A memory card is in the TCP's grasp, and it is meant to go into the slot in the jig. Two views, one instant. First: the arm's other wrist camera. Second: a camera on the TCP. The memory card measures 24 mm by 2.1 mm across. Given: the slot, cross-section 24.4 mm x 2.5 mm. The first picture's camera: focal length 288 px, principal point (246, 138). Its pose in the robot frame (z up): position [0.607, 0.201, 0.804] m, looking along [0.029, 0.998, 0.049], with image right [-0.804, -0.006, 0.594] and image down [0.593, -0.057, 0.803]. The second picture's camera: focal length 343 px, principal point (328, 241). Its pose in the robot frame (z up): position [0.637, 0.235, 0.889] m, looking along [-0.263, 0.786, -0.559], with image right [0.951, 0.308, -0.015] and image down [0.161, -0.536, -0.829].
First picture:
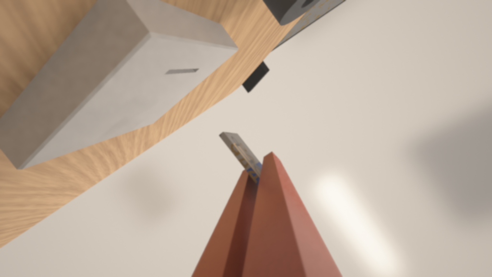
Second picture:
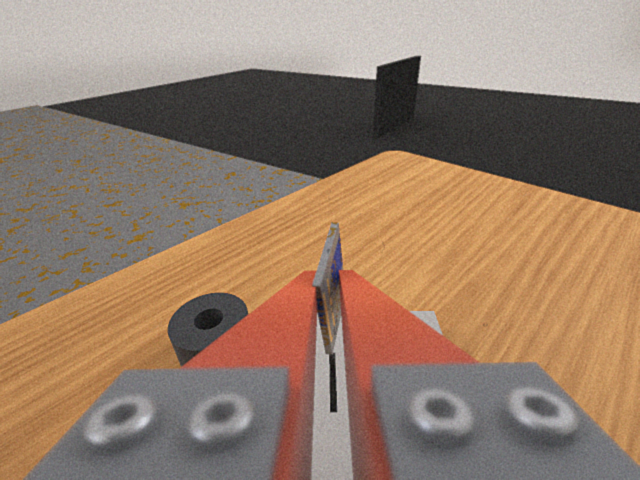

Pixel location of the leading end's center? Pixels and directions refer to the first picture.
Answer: (228, 134)
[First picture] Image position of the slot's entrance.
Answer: (183, 71)
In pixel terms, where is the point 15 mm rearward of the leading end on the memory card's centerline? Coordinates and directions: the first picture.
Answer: (253, 165)
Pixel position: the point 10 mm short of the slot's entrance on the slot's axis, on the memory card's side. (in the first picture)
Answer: (200, 93)
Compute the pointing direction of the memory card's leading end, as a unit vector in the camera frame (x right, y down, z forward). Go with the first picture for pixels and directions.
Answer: [-0.62, -0.78, 0.11]
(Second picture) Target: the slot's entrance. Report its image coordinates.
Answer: (332, 380)
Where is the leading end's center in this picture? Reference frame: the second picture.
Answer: (336, 321)
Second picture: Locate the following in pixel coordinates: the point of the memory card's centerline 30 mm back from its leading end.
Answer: (327, 256)
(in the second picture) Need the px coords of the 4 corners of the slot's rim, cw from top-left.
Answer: (329, 352), (335, 352), (337, 412), (330, 412)
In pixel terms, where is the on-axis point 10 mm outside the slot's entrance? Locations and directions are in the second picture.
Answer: (332, 362)
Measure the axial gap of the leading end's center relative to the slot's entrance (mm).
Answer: 28 mm
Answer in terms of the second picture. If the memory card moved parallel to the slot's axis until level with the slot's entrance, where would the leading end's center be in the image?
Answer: (336, 374)
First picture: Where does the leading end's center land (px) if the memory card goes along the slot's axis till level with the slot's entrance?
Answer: (183, 73)
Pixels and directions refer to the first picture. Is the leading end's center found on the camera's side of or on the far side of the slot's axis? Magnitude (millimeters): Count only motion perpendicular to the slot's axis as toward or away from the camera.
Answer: Far side, 3 mm
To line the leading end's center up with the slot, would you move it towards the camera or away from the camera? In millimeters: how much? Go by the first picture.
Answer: Towards, 3 mm
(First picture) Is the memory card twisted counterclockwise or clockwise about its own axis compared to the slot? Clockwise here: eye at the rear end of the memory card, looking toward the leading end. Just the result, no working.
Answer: Clockwise
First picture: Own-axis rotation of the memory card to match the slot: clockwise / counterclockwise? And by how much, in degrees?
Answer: Counterclockwise, 12.9 degrees
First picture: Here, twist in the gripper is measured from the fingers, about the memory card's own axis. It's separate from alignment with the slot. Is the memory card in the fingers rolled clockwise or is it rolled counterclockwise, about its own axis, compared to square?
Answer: Clockwise
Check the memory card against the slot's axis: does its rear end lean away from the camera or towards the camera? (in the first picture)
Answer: Towards
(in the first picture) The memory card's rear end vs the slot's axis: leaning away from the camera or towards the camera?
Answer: Towards
